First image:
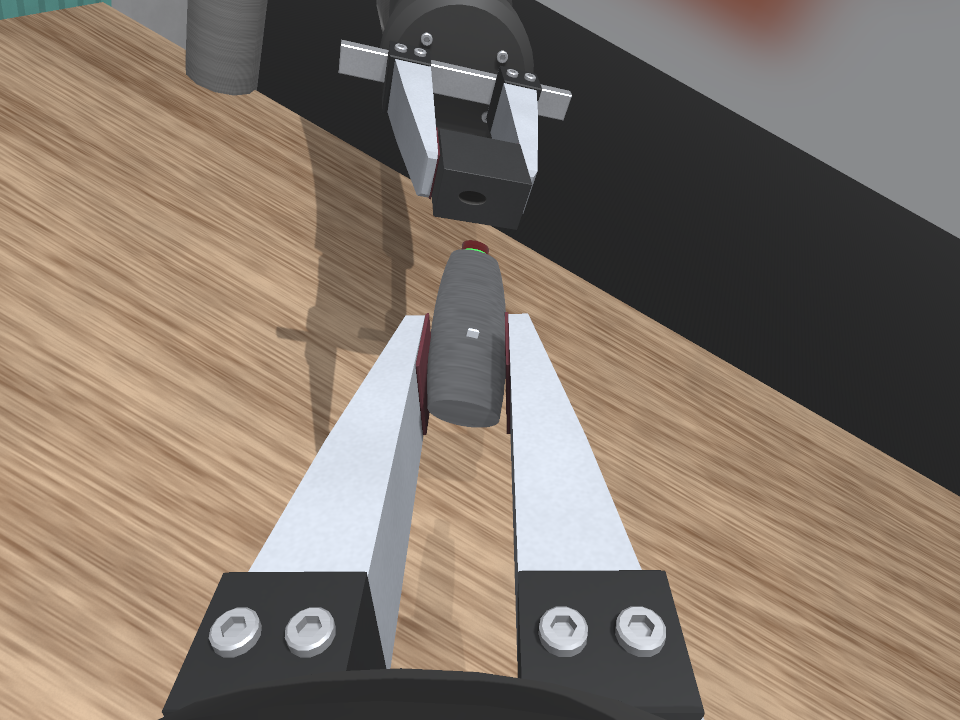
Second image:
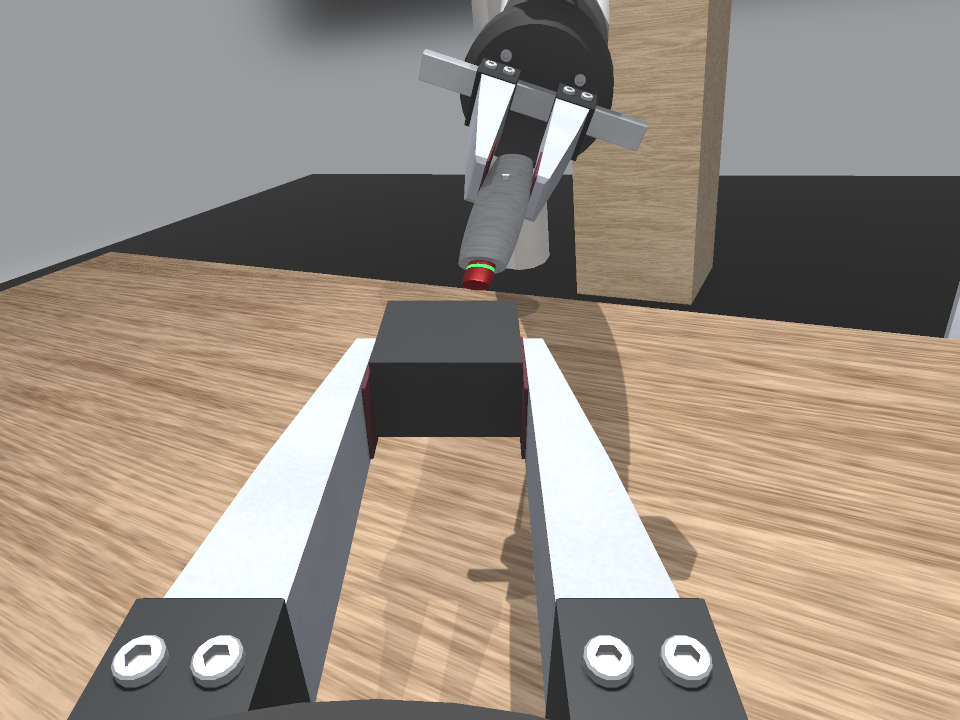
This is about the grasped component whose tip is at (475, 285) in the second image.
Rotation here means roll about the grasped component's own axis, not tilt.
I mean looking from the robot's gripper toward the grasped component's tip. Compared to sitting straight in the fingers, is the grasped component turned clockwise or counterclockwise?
clockwise
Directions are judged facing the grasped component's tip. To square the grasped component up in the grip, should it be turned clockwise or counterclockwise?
clockwise
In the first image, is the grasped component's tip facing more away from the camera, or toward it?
away
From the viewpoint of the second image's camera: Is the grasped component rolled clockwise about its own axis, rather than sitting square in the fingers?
no
